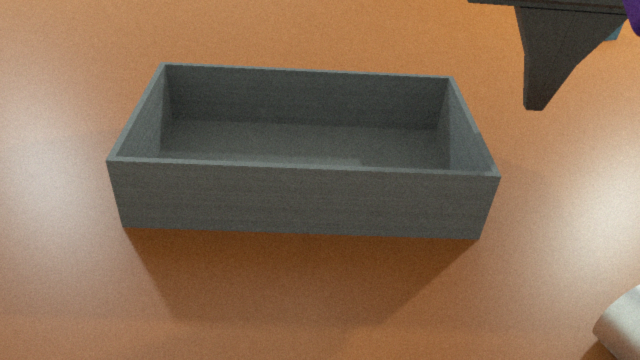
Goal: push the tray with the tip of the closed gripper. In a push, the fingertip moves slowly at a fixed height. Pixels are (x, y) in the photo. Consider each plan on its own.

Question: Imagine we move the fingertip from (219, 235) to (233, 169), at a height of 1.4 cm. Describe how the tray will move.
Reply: It slides, and turns clockwise by about 15° (seen from above).

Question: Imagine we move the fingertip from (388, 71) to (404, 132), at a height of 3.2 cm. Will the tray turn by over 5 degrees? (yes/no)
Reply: yes

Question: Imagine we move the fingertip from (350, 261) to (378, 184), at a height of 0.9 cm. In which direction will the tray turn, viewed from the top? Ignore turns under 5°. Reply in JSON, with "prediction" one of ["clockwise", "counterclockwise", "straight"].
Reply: {"prediction": "counterclockwise"}

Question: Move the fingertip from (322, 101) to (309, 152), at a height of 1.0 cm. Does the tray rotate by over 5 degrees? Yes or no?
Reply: No

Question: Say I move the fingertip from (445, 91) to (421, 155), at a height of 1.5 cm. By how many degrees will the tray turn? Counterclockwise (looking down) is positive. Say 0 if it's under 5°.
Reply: -23

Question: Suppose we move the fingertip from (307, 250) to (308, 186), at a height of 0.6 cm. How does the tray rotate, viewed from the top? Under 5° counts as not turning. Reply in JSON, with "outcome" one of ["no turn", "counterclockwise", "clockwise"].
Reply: {"outcome": "no turn"}

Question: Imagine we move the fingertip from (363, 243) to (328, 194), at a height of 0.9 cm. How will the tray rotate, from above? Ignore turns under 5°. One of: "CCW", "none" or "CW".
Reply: none

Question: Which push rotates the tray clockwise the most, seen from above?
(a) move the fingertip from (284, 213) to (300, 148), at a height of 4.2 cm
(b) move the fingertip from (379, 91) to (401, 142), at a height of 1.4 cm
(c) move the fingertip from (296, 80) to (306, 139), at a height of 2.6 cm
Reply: (b)

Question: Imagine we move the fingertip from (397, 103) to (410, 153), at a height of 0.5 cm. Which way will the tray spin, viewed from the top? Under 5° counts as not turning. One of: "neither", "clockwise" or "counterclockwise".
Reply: clockwise
